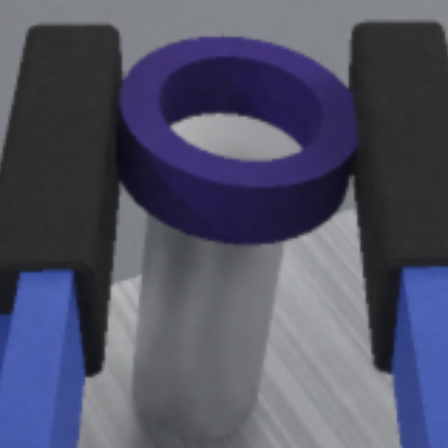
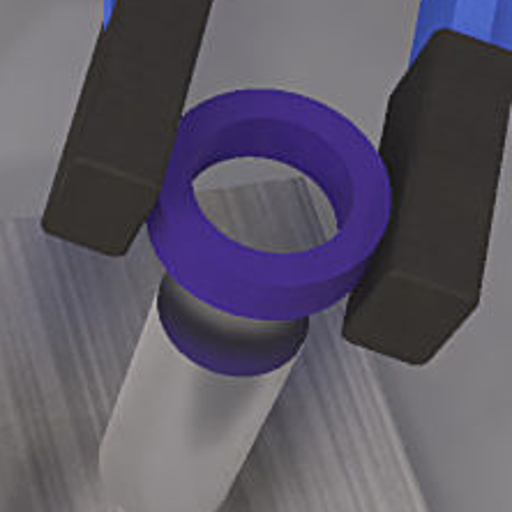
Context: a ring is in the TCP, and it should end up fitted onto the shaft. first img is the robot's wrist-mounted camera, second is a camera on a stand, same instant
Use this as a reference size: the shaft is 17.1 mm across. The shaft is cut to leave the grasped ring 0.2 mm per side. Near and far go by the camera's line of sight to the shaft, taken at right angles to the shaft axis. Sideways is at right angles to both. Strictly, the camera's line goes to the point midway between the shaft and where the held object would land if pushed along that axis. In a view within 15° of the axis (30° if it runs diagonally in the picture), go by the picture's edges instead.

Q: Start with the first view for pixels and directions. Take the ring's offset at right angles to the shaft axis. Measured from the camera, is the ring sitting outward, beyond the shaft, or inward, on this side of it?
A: Inward

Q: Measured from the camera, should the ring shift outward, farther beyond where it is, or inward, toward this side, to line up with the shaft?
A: Outward
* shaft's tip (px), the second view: (233, 308)
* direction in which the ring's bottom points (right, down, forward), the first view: [-0.14, 0.82, 0.56]
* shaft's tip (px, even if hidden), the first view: (228, 142)
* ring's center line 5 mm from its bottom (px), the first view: (238, 128)
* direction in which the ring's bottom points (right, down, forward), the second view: [0.00, 0.52, 0.85]
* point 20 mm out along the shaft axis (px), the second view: (273, 217)
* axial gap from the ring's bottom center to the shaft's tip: 4 mm
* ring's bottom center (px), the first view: (231, 164)
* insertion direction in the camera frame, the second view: [-0.02, 0.51, 0.86]
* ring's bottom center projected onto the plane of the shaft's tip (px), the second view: (250, 242)
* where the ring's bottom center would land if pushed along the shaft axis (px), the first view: (227, 194)
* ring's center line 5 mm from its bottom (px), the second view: (267, 198)
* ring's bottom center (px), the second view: (258, 222)
